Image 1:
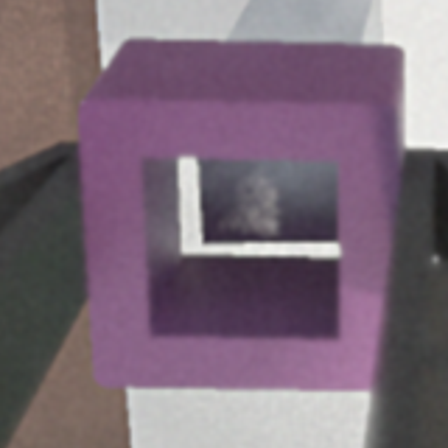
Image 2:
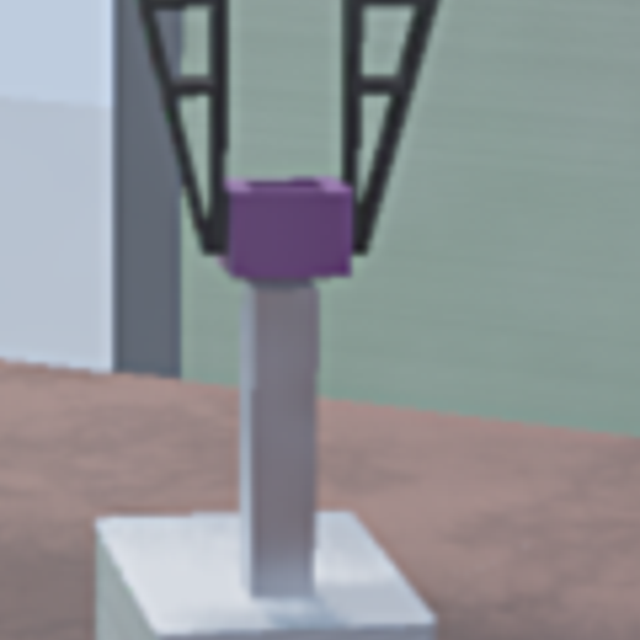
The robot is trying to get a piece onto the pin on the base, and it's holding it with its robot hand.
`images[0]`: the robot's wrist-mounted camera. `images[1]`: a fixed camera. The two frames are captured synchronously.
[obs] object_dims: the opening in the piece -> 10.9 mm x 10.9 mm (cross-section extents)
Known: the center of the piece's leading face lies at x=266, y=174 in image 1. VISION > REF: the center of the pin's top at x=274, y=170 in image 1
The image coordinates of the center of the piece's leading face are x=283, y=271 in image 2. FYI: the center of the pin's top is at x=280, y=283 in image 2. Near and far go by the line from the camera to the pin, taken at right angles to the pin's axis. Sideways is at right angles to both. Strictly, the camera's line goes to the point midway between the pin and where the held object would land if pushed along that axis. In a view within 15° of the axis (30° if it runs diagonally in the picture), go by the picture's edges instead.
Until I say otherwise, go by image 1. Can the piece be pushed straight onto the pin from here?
No. Swing the piece's back end 3.0° toward the camera, pivoting on its leading end. Then guide it straight on.
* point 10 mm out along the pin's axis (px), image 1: x=257, y=219
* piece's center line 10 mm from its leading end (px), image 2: x=283, y=202
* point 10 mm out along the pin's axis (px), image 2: x=281, y=215
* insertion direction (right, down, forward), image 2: [-0.01, 0.96, 0.29]
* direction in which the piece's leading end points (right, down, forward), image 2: [-0.01, 0.97, 0.23]
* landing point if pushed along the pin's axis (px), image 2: x=283, y=283
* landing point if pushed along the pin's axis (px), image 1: x=269, y=166
